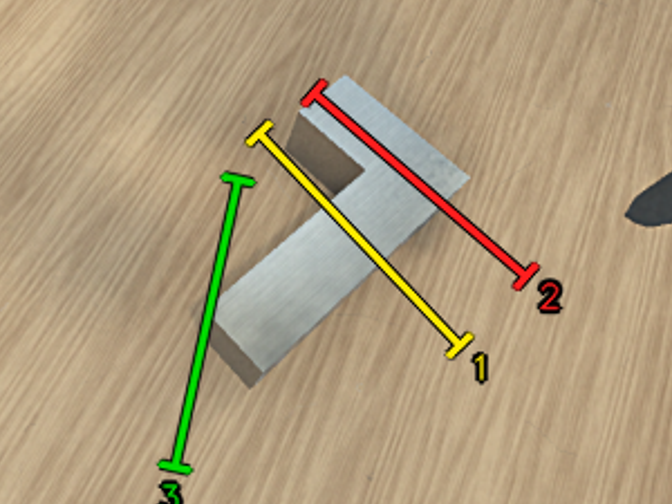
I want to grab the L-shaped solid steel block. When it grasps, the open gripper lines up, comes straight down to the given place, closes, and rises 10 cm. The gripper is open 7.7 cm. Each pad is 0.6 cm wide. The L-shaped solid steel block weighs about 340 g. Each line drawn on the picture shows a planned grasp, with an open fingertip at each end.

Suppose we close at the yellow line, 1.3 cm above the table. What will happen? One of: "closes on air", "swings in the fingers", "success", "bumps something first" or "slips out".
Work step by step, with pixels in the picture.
Open fingertips: (259, 133) and (459, 345)
Way in: clear.
The fingers overlap it by 0.8 cm from their tips.
Width at the pads: 1.9 cm
Once gripped, the pads press on it head-on.
Weight: about 340 g
Center of mass: (337, 225), 0.6 cm horizontally from the middle of where it's gripped
The pads can hold that.
Answer: success
